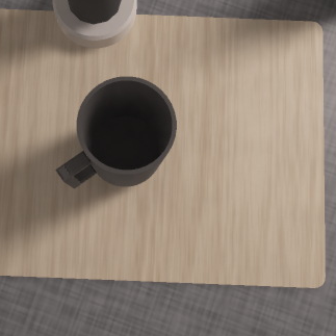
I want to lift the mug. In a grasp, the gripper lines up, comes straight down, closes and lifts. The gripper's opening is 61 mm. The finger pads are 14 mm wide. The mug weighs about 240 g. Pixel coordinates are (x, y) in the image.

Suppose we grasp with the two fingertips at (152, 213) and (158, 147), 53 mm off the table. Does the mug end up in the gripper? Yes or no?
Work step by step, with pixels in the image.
Way in: a finger hits the mug at (175, 128).
Answer: No
